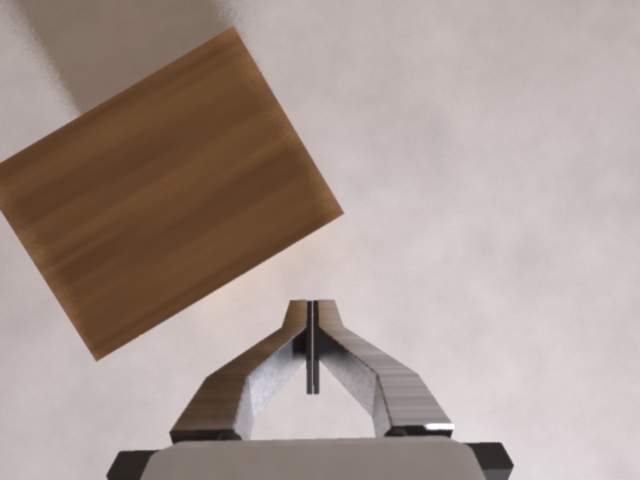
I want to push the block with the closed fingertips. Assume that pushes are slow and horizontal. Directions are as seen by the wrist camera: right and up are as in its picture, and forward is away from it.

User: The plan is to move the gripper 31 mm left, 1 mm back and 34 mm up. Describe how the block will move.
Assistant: It slides along with almost no turn.

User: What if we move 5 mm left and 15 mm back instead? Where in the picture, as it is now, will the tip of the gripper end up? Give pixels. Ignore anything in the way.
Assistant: (295, 326)
